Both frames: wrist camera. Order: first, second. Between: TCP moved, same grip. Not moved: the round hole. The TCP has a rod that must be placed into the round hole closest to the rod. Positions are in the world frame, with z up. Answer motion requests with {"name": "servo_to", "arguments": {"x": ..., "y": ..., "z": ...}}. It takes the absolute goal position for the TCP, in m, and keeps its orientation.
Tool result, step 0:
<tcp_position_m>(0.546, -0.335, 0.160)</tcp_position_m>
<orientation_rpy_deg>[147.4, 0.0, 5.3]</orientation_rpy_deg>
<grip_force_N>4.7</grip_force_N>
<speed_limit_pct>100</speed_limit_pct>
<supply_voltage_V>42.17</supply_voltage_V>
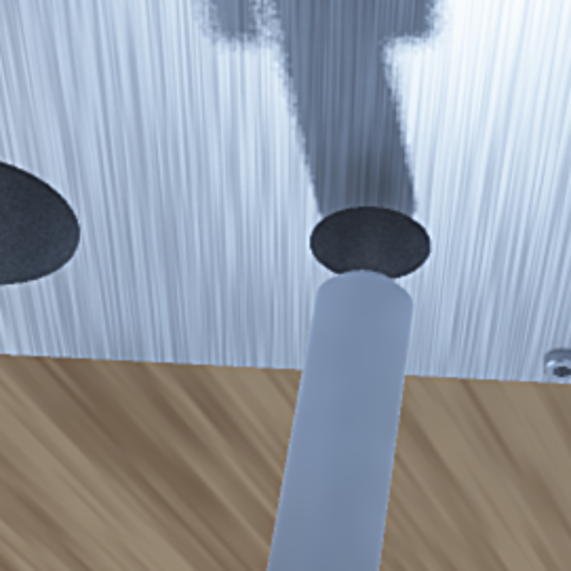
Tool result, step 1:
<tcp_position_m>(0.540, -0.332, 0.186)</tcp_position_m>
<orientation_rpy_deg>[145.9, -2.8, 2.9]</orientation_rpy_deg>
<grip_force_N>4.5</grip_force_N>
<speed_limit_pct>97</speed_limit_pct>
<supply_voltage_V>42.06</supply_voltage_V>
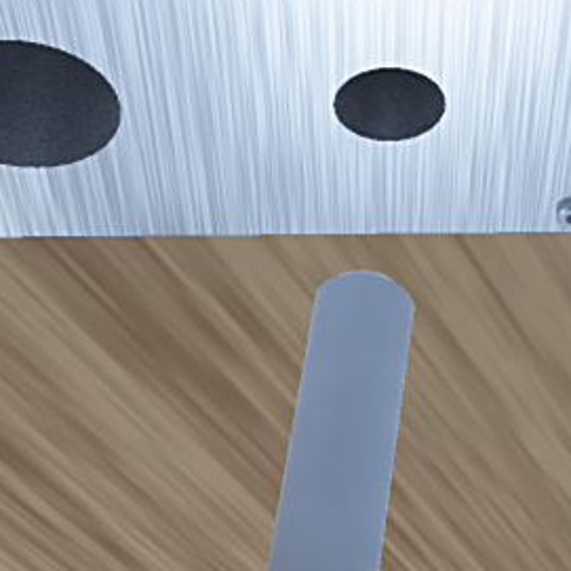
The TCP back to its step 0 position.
{"name": "servo_to", "arguments": {"x": 0.546, "y": -0.335, "z": 0.160}}
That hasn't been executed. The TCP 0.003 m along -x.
{"name": "servo_to", "arguments": {"x": 0.537, "y": -0.332, "z": 0.186}}
